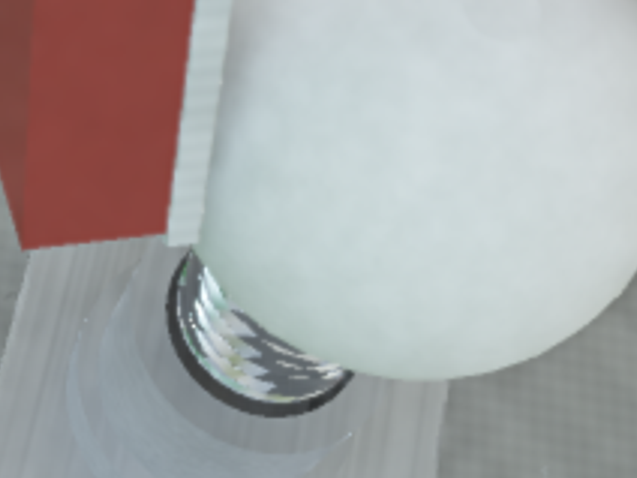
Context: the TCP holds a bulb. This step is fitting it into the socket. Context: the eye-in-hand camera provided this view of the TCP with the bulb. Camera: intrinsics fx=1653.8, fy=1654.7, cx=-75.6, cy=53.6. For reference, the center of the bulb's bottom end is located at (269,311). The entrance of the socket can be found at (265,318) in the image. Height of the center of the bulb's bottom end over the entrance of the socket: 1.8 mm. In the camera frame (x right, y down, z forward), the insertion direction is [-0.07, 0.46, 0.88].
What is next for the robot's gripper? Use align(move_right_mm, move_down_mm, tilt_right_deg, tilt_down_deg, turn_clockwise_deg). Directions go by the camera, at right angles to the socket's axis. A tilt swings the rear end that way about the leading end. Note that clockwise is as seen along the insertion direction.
align(0.1, 0.0, 0, 0, 0)
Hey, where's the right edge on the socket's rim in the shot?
(363,320)
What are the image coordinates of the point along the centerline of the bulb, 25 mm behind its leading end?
(355,198)
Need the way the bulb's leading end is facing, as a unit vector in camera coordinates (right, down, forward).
[-0.07, 0.47, 0.88]
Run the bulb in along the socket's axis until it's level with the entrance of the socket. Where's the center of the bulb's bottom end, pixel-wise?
(263,318)
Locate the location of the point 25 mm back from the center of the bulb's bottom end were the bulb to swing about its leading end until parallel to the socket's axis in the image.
(354,201)
